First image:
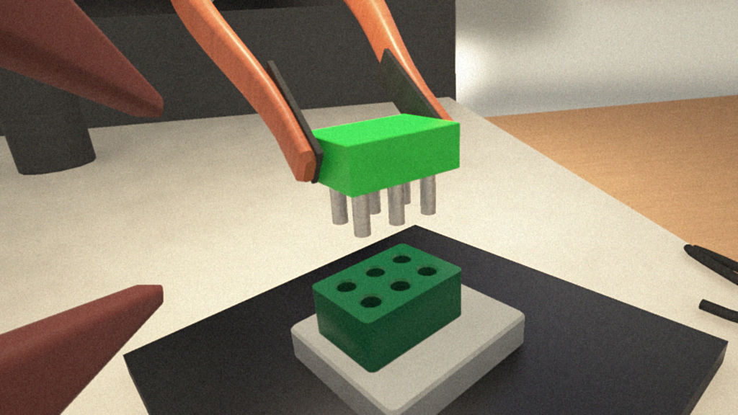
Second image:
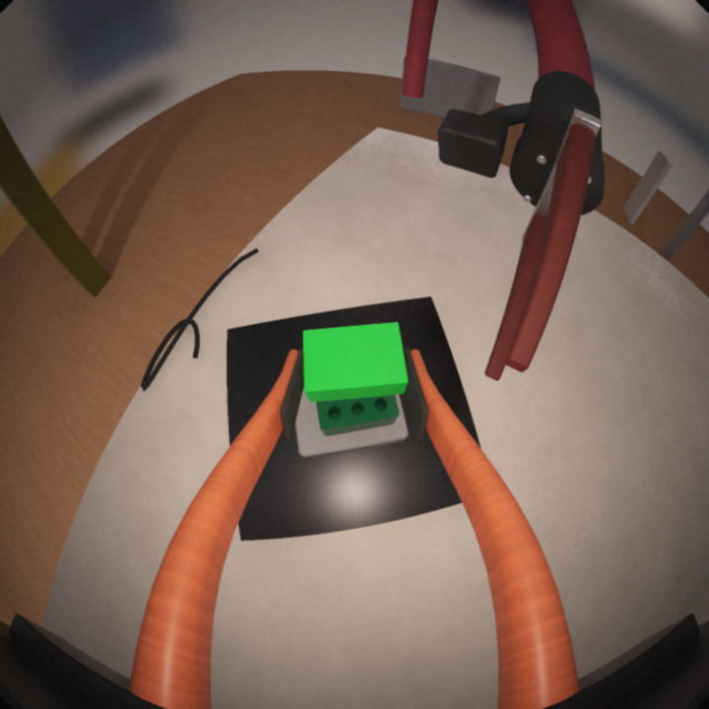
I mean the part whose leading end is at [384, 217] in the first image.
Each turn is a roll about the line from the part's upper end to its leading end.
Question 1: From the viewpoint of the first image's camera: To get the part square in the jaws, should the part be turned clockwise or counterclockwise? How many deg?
5° clockwise
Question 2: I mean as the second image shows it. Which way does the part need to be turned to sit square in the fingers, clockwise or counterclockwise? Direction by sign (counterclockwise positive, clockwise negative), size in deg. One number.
-5
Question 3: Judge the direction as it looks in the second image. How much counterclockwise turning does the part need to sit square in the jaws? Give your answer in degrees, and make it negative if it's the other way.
-5
